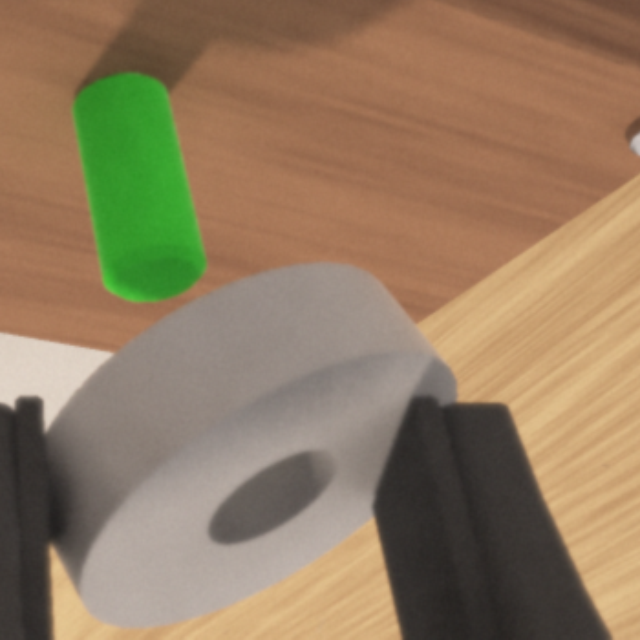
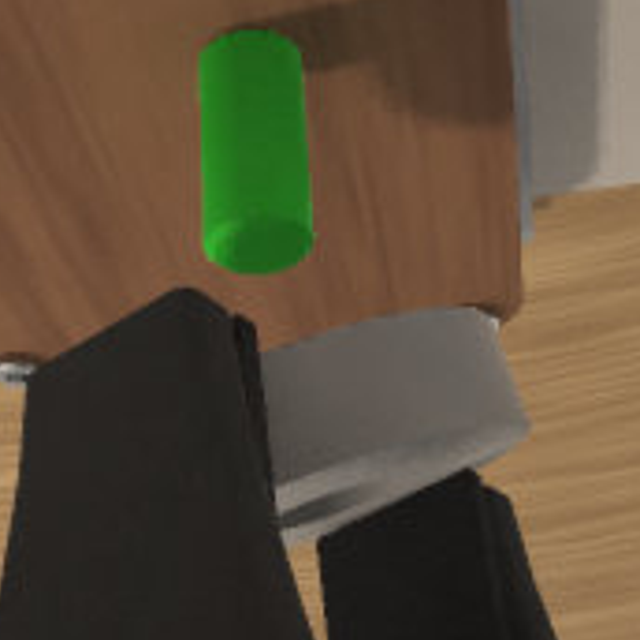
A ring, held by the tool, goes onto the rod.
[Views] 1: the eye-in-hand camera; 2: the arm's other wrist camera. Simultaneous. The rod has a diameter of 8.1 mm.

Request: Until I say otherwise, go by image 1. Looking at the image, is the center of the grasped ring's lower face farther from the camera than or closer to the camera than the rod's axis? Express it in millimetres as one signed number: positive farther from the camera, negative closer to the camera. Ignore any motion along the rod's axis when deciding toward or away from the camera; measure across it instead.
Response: 0
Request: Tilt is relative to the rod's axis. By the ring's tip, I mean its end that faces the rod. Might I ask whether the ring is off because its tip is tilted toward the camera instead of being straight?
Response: No
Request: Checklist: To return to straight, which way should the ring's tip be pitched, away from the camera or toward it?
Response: The tip should be pitched 3° toward the camera.
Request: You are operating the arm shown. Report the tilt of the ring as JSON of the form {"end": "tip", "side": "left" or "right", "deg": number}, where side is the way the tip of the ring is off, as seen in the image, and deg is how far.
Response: {"end": "tip", "side": "left", "deg": 20}
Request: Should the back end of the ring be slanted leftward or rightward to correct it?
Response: It should be slanted leftward.
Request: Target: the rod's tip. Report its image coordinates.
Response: (156, 280)
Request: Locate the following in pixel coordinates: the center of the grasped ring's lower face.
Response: (211, 405)
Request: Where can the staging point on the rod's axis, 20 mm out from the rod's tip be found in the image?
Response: (208, 532)
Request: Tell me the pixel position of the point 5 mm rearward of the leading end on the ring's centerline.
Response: (248, 460)
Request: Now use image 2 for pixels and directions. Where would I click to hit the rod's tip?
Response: (259, 252)
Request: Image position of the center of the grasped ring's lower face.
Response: (290, 397)
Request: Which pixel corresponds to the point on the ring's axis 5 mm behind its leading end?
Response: (313, 463)
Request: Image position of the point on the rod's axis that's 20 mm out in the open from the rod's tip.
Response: (267, 513)
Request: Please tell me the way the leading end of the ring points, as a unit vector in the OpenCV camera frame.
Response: [-0.27, -0.85, 0.45]
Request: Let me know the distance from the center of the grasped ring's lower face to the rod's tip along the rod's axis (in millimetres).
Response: 11 mm
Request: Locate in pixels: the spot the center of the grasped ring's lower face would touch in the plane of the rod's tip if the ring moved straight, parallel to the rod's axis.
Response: (283, 259)
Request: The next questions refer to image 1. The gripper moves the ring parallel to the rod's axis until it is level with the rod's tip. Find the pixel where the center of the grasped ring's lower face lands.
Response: (182, 273)
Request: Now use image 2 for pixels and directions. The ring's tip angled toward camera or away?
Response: toward
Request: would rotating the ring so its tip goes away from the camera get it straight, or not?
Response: yes
